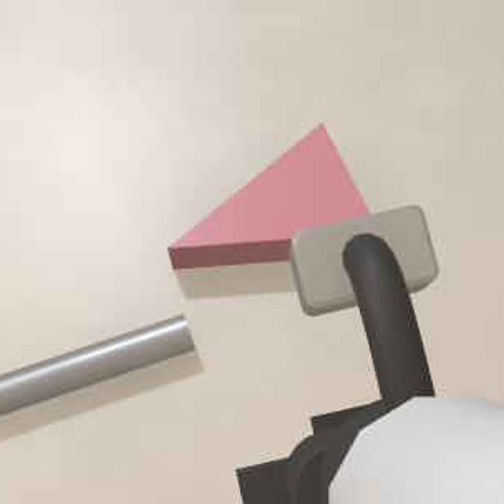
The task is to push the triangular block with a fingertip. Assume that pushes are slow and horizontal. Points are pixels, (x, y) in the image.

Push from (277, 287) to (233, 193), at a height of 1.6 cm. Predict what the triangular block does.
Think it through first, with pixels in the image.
In the image, it goes mostly up.
The center of mass is at (291, 211).
The push's line passes left of the center of mass.
Pushing up, left of the center of mass, turns it clockwise.
Answer: It slides, and turns clockwise by about 45° (seen from above).
